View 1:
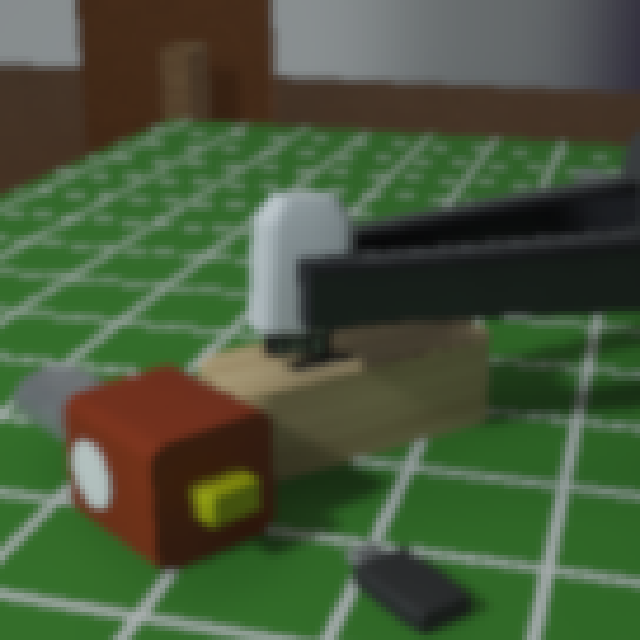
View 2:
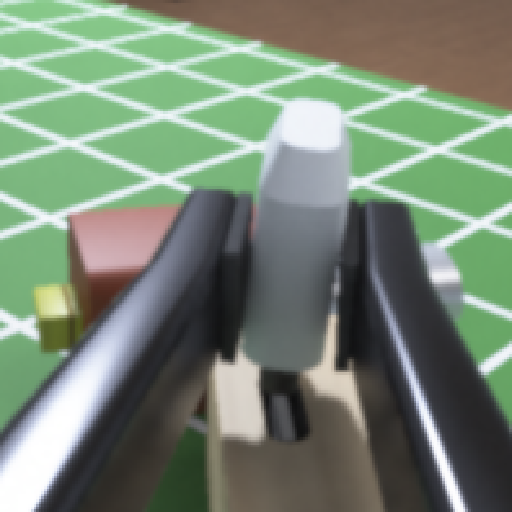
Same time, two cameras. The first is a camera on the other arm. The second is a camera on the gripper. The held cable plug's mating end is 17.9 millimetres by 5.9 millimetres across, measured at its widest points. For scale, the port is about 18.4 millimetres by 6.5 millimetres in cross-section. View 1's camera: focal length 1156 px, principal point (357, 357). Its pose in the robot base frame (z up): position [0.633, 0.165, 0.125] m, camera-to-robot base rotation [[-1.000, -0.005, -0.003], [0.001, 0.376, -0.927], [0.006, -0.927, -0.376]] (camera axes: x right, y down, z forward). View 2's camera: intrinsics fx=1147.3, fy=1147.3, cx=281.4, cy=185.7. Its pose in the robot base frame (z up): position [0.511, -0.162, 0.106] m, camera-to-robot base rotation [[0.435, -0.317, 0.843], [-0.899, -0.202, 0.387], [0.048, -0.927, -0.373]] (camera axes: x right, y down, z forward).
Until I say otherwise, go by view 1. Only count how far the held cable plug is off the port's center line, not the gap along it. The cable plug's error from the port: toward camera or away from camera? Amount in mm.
Toward camera, 3.1 mm.
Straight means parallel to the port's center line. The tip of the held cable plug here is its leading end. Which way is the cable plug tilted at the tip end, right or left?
Left
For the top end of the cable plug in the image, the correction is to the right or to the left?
left
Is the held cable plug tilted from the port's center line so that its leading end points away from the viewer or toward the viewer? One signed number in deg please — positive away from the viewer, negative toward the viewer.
-6
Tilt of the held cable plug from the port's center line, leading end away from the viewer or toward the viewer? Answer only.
toward
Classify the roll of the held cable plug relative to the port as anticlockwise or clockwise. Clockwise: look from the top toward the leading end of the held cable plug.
clockwise
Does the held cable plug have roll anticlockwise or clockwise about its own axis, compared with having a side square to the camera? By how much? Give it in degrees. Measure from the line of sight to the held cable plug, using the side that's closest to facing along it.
Can't tell exactly from this view: probably between 2° anticlockwise and 33° anticlockwise. A closer look or another angle would help.
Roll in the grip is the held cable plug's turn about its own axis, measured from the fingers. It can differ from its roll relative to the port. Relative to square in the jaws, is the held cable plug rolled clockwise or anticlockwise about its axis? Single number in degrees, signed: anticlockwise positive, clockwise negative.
0
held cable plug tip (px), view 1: (297, 352)
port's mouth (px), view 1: (321, 361)
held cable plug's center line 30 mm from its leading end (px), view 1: (304, 232)
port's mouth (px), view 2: (283, 405)
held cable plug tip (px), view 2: (280, 359)
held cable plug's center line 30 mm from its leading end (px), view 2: (304, 182)
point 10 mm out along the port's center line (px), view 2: (286, 345)
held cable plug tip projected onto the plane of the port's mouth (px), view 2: (279, 381)
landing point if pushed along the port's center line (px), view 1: (297, 366)
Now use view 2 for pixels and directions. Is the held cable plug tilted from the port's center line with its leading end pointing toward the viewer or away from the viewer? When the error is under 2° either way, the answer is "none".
away
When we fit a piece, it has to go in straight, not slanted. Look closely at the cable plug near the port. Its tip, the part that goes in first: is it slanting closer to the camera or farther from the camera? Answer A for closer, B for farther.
B
